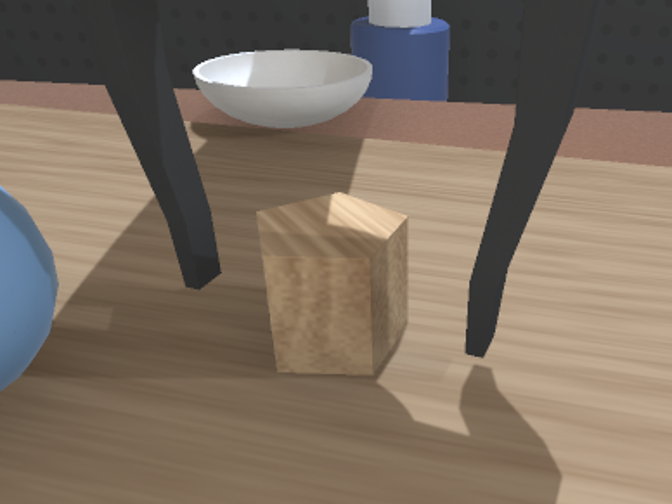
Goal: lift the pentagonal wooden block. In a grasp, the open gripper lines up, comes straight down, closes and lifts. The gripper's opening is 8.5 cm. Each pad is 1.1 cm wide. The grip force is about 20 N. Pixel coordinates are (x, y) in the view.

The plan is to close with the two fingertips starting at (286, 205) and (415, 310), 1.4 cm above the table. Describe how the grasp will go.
A finger catches its edge, and pushes it aside.
